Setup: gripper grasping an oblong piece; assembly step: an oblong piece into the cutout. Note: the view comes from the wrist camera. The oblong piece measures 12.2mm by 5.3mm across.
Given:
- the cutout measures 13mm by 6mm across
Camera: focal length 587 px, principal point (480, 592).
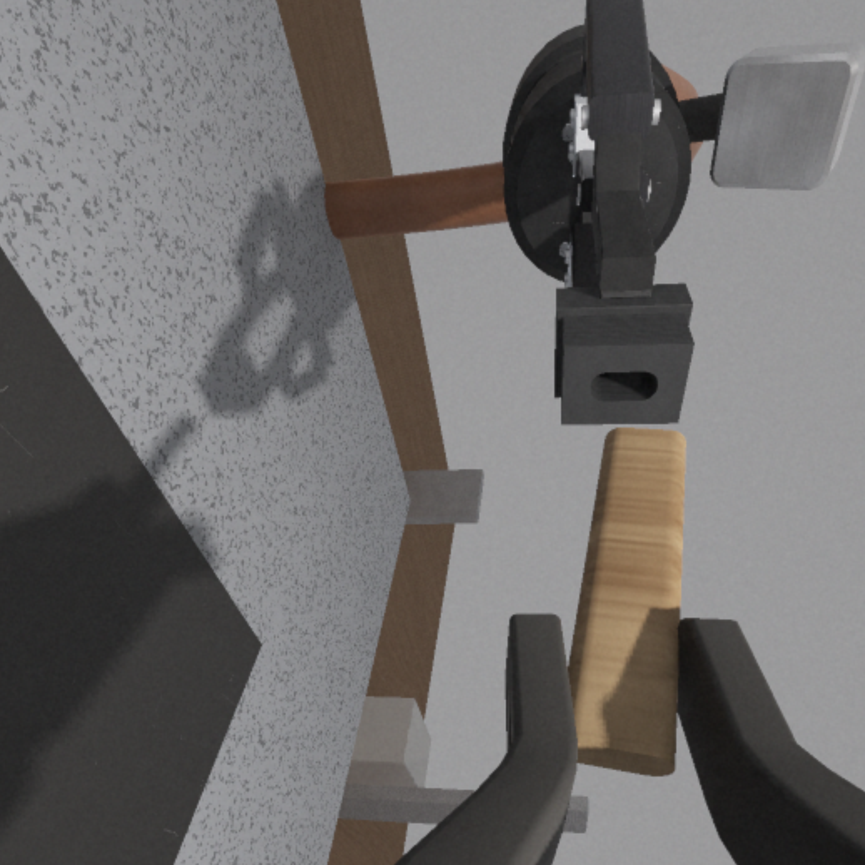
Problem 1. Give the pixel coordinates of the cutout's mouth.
(623, 386)

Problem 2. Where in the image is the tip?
(644, 442)

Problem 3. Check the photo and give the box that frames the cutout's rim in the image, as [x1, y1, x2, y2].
[589, 371, 658, 401]

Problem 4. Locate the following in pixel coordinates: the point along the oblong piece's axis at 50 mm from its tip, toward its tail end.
(615, 744)

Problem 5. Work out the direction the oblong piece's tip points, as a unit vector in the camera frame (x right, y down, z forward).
[0.22, -0.78, 0.58]

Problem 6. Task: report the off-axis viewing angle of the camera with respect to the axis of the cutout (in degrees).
29 degrees

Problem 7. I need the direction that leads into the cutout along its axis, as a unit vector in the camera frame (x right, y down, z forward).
[0.09, -0.74, 0.67]

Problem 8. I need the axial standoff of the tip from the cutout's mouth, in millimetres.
28 mm

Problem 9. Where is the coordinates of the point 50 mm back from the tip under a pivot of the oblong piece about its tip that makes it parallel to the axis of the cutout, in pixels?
(695, 734)

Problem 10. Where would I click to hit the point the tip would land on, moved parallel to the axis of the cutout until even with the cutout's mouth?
(629, 357)

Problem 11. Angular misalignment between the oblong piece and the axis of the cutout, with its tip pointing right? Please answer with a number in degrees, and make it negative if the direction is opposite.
9

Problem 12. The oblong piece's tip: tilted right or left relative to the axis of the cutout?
right

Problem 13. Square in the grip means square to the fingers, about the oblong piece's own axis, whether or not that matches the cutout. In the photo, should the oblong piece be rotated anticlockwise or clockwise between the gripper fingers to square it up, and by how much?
It should be rotated 7° clockwise between the fingers.

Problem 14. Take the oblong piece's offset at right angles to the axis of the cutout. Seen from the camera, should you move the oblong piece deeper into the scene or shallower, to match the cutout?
Deeper

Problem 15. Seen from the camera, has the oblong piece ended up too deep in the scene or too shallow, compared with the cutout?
Too shallow

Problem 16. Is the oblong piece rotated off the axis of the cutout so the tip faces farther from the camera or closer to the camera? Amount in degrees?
closer, 2 degrees

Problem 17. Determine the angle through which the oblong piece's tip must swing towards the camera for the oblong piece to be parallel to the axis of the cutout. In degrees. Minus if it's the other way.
-2

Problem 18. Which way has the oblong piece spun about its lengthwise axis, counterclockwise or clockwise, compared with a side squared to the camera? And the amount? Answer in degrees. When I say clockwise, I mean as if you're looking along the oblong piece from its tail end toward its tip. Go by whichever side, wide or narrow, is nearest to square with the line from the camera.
clockwise, 2 degrees
